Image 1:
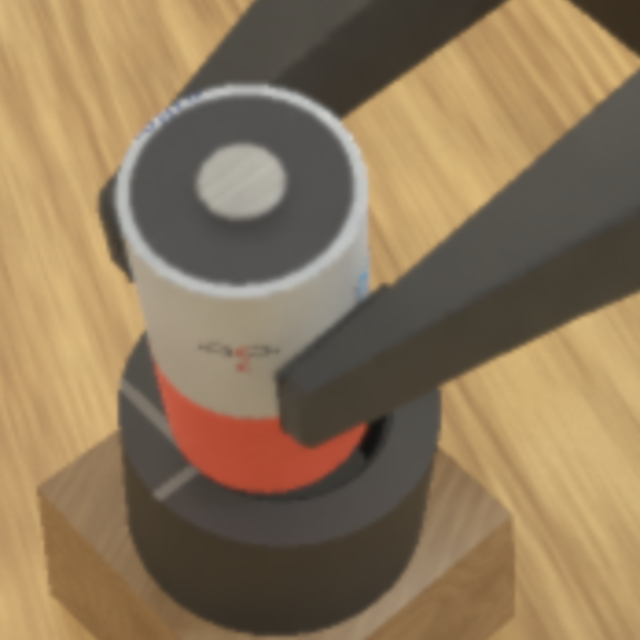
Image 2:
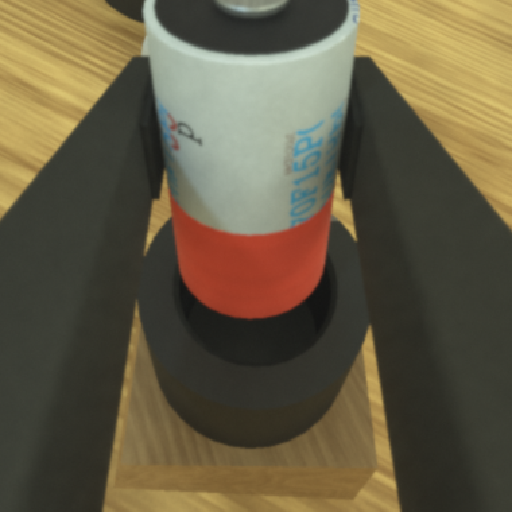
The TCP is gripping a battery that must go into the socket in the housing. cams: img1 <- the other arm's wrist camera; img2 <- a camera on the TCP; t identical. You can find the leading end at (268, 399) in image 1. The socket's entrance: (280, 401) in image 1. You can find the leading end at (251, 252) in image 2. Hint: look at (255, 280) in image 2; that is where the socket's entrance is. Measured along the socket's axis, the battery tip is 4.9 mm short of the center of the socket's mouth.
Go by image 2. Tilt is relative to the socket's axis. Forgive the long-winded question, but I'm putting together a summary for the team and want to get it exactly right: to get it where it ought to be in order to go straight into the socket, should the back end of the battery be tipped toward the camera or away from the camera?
Toward
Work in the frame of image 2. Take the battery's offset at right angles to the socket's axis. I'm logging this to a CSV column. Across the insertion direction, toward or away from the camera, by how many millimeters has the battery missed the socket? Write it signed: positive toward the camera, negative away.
-3.0
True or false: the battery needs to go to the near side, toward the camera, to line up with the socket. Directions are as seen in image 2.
True
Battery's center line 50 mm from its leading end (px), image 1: (241, 186)
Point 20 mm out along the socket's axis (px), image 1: (285, 313)
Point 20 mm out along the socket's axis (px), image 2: (260, 222)
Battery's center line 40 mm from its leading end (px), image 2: (251, 68)
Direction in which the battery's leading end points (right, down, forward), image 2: [0.00, 0.77, 0.64]
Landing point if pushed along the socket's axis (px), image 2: (250, 265)
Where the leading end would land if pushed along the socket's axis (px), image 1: (268, 419)
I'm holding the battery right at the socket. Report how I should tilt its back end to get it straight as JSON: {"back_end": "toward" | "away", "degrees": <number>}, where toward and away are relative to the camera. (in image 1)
{"back_end": "away", "degrees": 7}
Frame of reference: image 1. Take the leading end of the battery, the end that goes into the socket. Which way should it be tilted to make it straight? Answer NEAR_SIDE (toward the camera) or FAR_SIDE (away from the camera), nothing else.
NEAR_SIDE
